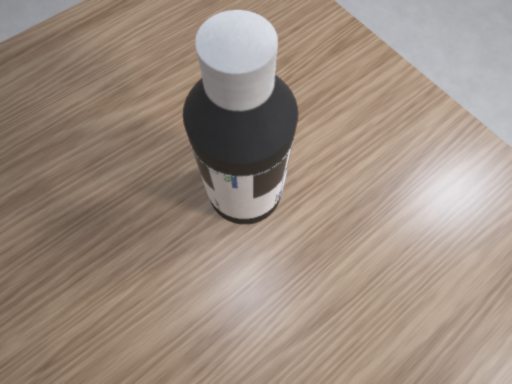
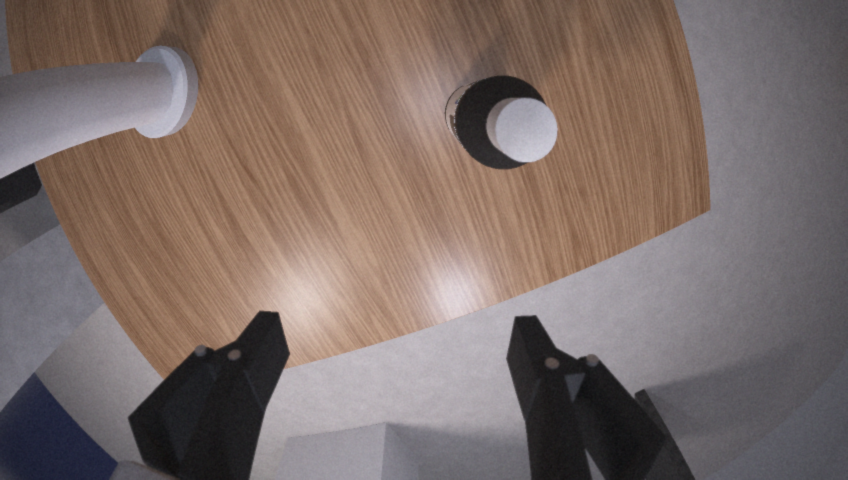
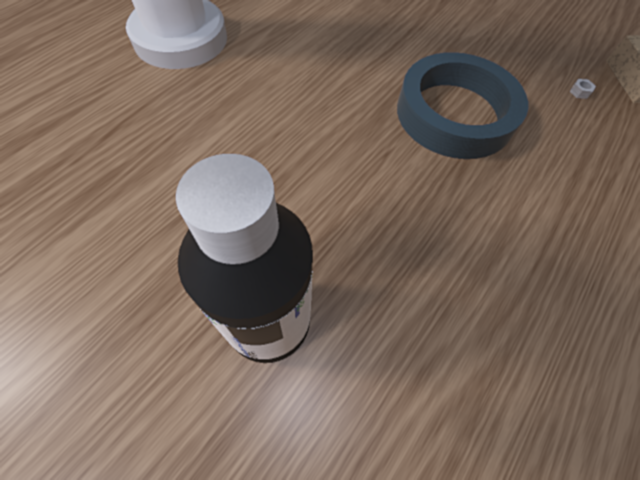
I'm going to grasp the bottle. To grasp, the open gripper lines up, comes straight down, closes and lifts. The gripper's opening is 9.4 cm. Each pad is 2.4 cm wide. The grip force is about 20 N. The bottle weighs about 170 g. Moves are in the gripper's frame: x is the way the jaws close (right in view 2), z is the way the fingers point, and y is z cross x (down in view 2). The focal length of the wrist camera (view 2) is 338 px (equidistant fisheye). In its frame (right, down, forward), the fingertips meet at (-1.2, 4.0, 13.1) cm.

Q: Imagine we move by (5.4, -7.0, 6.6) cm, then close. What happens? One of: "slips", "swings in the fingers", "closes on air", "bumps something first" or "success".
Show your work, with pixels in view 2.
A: Open fingertips: (415, 137) and (589, 147)
Their height above the table: 11.0 cm
Way in: clear.
The fingers overlap it by 2.9 cm from their tips.
Width at the pads: 3.5 cm
Once gripped, the pads press on it about 35° from head-on.
Weight: about 170 g
Center of mass: (490, 118), 0.6 cm horizontally from the middle of where it's gripped
The pads can hold that.
Answer: success
